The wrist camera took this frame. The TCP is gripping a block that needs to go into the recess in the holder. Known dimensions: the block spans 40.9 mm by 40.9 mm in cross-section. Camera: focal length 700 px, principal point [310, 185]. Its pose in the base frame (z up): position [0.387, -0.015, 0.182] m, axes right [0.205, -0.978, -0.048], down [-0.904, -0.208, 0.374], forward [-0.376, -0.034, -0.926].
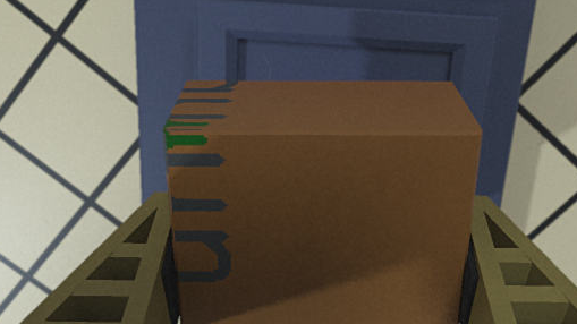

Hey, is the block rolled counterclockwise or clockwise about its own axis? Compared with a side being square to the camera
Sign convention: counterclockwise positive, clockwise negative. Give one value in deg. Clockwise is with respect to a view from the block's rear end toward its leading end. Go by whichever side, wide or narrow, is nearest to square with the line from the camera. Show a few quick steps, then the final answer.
Across its leading end, its midline runs from [198, 197] to [437, 197]
Square to the camera, that would run from [199, 202] to [437, 193]
So it's rolled about 3° clockwise
=> -3
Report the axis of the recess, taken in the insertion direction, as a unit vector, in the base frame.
[0.00, 0.00, -1.00]
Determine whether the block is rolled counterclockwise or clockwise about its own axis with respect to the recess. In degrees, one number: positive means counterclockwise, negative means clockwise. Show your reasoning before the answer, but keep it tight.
Across its leading end, its midline runs from [198, 197] to [437, 197]
Matched to the recess, that would run from [198, 192] to [436, 203]
So it's rolled about 3° counterclockwise
=> +3
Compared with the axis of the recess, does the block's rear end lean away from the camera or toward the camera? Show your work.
Leading end at [318, 197]
20 mm back along its center line: [320, 261]
If it were straight, that would be at [312, 252]
The difference has a component of 8.1 px away from the camera
At about 6.26 px/mm, that's 8.1 / 6.26 = 1.3 mm
Its rear end leans asin(1.3 / 20) = 4° that way, so its leading end points toward the camera
=> away
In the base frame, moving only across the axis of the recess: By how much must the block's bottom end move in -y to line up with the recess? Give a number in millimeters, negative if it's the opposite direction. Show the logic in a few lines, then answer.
Move right ≈ 2.9 mm, along [0.15, -0.99, 0.00]
Move away from the camera ≈ 0.1 mm, along [-0.99, -0.15, 0.00]
y: 2.9 × -0.99 + 0.1 × -0.15 = -2.9 mm
=> +2.9
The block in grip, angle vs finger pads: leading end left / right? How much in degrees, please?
left, 1°
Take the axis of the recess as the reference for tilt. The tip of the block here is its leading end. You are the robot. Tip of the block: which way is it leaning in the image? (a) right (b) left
b
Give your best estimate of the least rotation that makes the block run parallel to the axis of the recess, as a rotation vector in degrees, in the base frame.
[-4, 3, 0]
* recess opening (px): [337, 150]
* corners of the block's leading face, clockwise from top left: [190, 82], [448, 83], [427, 296], [206, 296]
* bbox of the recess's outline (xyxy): [232, 40, 454, 249]
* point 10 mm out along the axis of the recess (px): [336, 167]
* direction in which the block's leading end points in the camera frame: [-0.01, -0.44, 0.90]
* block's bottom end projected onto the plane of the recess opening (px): [322, 148]
